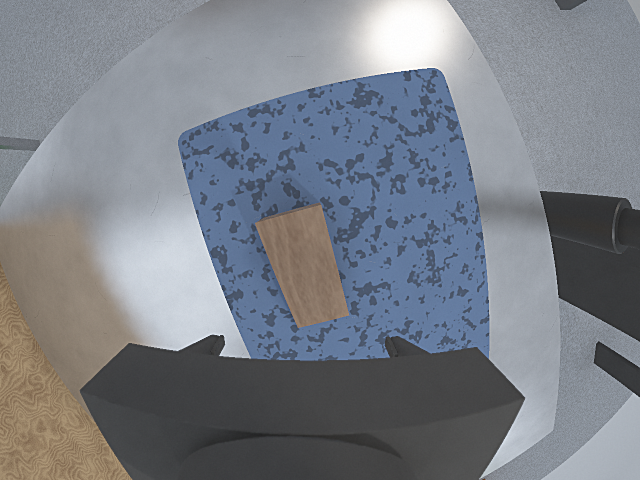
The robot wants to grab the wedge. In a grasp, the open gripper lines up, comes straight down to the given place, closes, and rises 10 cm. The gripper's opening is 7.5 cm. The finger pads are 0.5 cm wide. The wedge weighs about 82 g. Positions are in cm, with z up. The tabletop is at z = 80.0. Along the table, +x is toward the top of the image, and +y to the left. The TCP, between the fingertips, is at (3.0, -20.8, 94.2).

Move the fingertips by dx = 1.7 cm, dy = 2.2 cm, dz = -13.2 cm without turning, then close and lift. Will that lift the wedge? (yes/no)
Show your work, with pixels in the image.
Open fingertips: (242, 247) and (324, 248)
Their height above the table: 1.0 cm
Way in: a finger hits the wedge at (326, 250).
Answer: no
